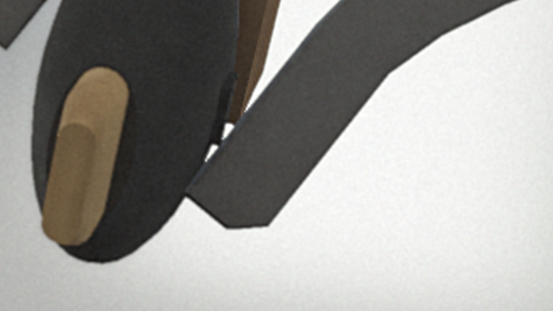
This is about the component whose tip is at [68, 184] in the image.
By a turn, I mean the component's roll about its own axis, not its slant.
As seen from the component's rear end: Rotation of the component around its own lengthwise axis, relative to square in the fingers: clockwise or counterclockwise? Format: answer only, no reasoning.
clockwise

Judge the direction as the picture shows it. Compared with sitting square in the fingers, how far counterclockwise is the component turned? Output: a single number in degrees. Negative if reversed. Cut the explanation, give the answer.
26

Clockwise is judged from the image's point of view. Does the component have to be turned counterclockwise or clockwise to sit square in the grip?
clockwise
